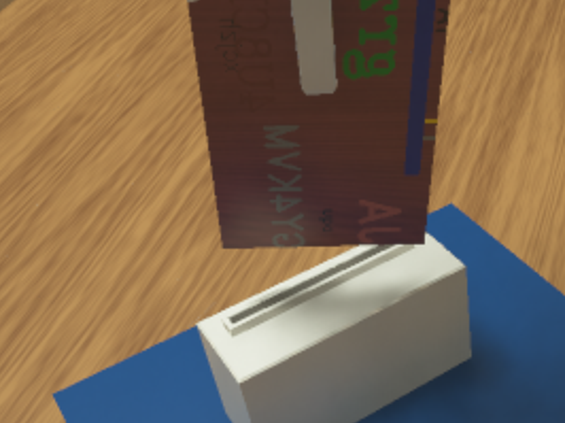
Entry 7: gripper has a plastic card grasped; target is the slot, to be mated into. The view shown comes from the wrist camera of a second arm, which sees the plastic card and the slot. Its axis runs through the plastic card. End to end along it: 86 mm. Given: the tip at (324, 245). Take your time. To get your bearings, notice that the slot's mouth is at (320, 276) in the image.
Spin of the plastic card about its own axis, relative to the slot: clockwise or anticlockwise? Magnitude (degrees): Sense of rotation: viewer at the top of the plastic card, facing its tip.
Clockwise, 29°
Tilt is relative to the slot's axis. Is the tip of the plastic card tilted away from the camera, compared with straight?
Yes
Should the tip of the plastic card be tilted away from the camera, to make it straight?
No
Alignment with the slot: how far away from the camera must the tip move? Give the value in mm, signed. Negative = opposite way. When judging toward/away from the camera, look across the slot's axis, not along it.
+3.0
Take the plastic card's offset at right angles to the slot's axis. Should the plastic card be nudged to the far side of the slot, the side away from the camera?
Yes
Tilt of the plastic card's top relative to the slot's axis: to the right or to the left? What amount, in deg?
Right, 6°
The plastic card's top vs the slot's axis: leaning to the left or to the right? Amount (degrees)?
Right, 6°
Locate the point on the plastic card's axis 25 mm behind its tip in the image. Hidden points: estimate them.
(323, 178)
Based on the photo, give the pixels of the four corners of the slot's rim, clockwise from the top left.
(228, 317), (401, 233), (406, 238), (232, 323)
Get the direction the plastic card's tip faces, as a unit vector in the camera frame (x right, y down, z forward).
[-0.07, 0.65, 0.76]
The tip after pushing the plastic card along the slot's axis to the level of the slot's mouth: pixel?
(331, 281)
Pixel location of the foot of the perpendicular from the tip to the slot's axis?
(313, 240)
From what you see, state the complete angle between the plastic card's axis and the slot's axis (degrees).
12°
